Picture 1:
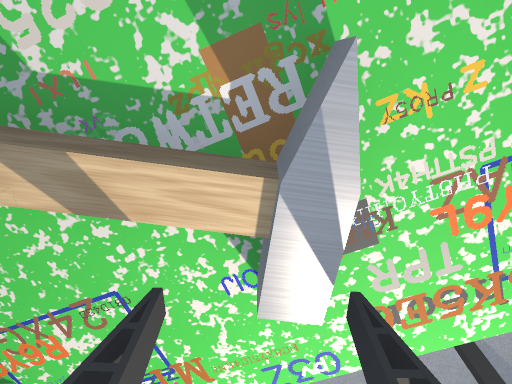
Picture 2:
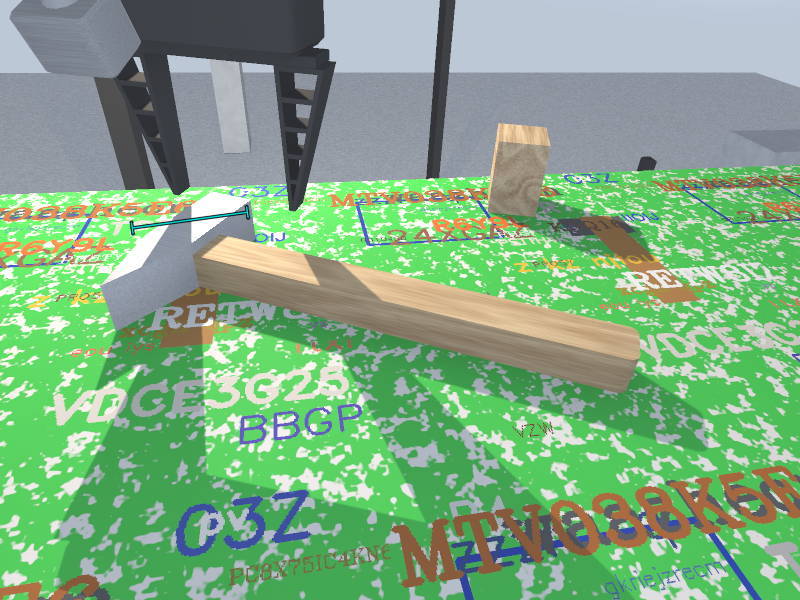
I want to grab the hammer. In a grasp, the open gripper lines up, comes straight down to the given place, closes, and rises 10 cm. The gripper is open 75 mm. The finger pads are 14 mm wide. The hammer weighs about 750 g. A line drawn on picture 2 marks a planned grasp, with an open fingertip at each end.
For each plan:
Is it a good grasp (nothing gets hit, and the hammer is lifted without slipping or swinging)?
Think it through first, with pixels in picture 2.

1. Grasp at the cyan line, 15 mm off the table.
Open fingertips: (132, 228) and (247, 212)
Way in: clear.
The fingers overlap it by 15 mm from their tips.
They meet a corner or a slope.
That's too steep for friction to hold.
Answer: No.
